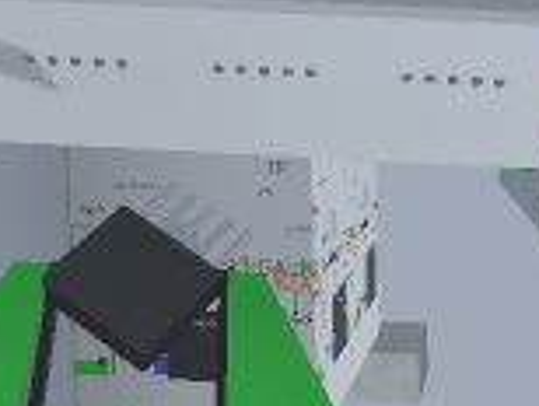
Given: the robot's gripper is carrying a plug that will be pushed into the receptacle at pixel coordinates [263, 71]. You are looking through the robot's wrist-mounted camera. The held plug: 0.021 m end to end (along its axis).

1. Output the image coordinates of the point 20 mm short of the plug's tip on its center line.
[94, 321]
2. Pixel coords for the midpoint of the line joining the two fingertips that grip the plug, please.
[140, 277]
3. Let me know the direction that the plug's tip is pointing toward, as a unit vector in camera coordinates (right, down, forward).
[0.60, -0.53, 0.60]
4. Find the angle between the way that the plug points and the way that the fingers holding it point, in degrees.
35°
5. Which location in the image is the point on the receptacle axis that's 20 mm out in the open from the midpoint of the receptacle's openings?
[264, 208]
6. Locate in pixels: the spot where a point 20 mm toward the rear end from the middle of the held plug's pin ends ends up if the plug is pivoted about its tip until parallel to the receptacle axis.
[207, 362]
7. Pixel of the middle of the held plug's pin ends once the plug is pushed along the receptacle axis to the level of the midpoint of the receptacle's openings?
[216, 142]
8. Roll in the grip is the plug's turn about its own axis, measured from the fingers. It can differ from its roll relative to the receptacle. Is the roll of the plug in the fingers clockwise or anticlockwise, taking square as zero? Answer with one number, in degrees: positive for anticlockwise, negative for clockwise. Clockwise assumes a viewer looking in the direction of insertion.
-6
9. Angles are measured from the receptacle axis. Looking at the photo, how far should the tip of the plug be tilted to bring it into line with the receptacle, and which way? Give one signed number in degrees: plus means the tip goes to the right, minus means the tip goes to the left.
-35°
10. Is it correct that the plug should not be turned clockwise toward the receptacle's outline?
Yes
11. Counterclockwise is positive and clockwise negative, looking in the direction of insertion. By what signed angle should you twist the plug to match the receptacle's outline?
+6°
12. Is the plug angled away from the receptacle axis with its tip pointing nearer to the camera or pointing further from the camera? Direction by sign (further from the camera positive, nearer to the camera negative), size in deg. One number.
4
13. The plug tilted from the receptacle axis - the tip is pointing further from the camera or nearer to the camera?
Further
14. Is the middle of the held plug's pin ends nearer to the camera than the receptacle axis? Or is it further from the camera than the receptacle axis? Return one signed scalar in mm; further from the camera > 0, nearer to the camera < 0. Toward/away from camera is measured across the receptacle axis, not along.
11
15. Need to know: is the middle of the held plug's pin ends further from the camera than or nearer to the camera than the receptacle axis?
Further
